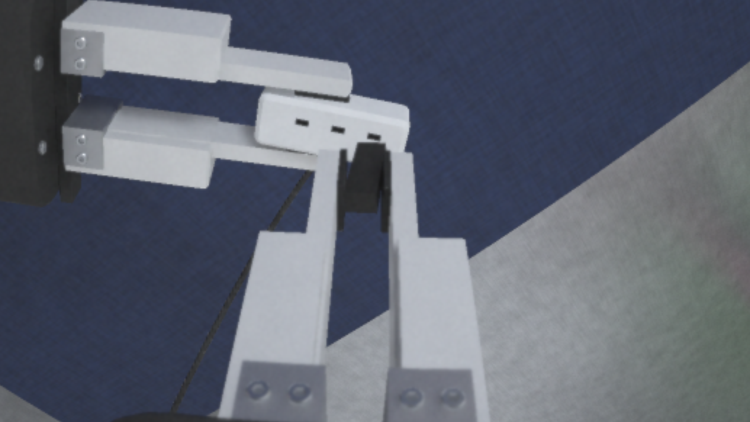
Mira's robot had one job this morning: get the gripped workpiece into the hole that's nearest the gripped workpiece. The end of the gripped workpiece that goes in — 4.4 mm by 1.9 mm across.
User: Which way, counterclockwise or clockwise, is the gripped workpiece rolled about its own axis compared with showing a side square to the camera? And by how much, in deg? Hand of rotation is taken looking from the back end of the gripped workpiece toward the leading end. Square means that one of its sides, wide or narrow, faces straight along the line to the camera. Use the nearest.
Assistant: Can't tell exactly from this view: somewhere between 6 deg counterclockwise and 38 deg counterclockwise. A closer look or another angle would help.
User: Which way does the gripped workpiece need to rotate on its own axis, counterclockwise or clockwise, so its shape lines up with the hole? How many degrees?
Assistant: Can't tell exactly from this view: probably between 16 deg clockwise and 15 deg counterclockwise. A closer look or another angle would help.
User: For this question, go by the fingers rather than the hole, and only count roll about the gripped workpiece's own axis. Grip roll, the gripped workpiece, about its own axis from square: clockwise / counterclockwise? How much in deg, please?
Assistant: Unclear from this view: somewhere between 8 deg clockwise and 23 deg counterclockwise. I'd look again from closer, or from another side.
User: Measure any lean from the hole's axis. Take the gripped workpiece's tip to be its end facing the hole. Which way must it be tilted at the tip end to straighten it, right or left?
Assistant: left
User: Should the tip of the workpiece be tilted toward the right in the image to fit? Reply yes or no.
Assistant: no
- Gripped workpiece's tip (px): x=373, y=144
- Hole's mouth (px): x=374, y=137
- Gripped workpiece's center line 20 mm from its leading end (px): x=367, y=170
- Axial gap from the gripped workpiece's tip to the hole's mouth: 0.6 cm
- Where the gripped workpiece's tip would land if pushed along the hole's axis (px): x=374, y=137
